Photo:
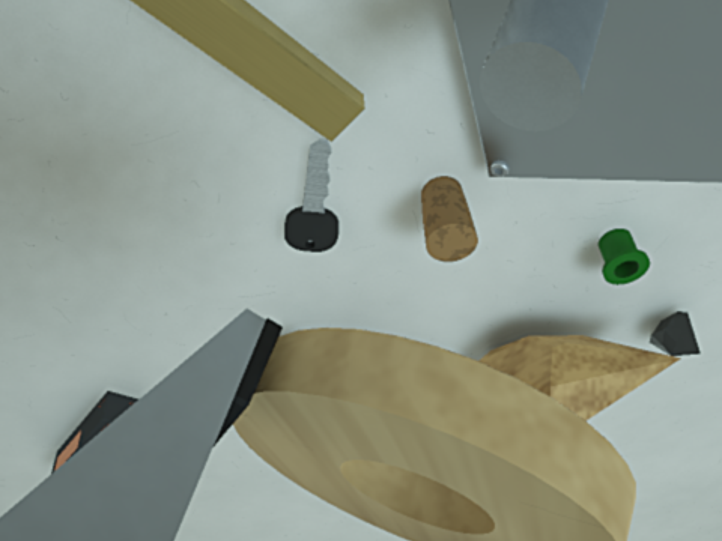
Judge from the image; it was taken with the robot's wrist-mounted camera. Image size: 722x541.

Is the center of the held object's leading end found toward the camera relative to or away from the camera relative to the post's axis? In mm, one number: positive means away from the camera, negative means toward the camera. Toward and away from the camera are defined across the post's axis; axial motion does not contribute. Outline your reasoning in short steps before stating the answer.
Leading end at (438, 440), post at (529, 89)
Gap along the axis ≈ 80.7 mm
Pushed straight on, it lands at (552, 84)
Its miss has a component of 11.4 px toward the camera
Scale that way ≈ 4.16 px/mm
Offset = 11.4 / 4.16 = 2.7 mm
Answer: -2.7
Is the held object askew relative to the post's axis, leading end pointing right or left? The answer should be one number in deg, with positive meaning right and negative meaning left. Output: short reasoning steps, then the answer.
Leading end at (438, 440)
10 mm back along its center line: (413, 506)
If it were straight, that would be at (417, 507)
The difference has a component of 4.0 px left
At about 7.46 px/mm, that's 4.0 / 7.46 = 0.5 mm
Its back end leans asin(0.5 / 10) = 3° that way, so its leading end points right
Answer: 3
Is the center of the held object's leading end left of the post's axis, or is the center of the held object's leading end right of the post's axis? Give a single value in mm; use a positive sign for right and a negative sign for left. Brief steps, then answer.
Leading end at (438, 440), post at (529, 89)
Gap along the axis ≈ 80.7 mm
Pushed straight on, it lands at (552, 84)
Its miss has a component of 20.6 px right
Scale that way ≈ 4.86 px/mm
Offset = 20.6 / 4.86 = 4.2 mm
Answer: 4.2
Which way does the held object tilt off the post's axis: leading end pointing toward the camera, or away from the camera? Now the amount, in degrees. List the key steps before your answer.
If it were straight, the held object would be seen about 69° from end-on
It's seen about 70° from end-on
Its back end leans 70 - 69 = 1° away from the camera, so its leading end points toward the camera
Answer: 1 degree toward
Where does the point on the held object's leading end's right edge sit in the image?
(621, 513)
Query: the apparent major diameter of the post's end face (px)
103
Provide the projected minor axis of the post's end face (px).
87
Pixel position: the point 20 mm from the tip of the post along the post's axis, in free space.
(506, 154)
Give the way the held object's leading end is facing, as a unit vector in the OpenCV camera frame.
[0.35, -0.81, 0.48]
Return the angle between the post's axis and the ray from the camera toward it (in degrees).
38
